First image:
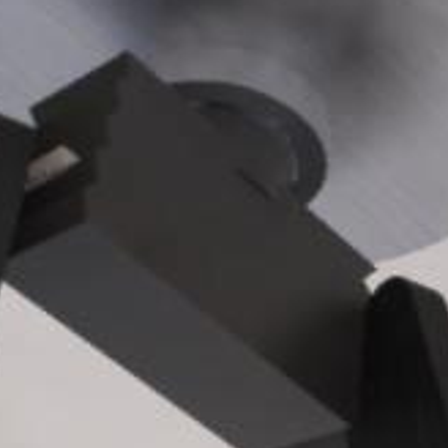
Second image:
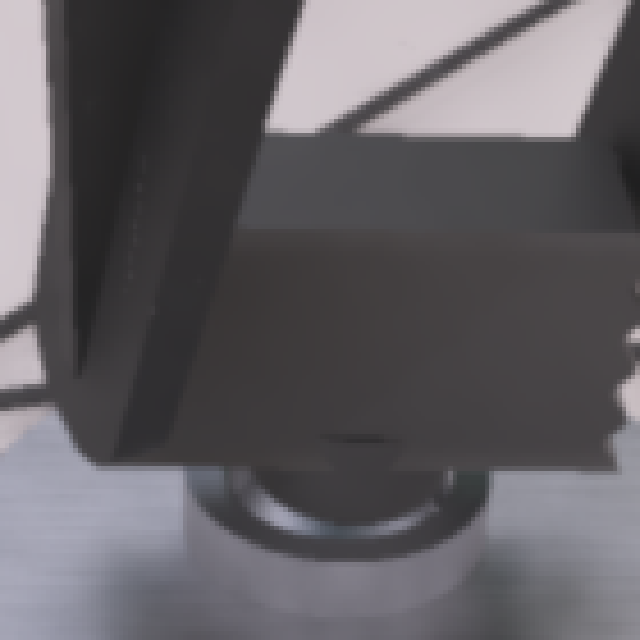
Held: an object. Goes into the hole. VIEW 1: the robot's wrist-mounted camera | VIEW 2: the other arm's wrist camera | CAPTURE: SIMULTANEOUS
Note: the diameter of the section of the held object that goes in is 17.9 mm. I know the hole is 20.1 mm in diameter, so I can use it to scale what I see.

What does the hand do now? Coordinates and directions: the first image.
Move the object 1.0 mm further from the camera. Then guide it straight in.
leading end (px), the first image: (216, 154)
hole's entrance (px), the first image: (217, 157)
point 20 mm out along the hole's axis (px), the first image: (191, 288)
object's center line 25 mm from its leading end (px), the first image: (180, 320)
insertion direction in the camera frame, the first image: [0.16, -0.67, 0.72]
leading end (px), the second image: (346, 470)
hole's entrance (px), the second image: (337, 468)
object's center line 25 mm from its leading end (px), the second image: (369, 222)
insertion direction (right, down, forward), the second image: [-0.04, 0.70, 0.71]
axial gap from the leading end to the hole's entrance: 0.3 mm
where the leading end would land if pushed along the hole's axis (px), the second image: (346, 472)
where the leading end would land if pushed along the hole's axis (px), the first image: (216, 152)
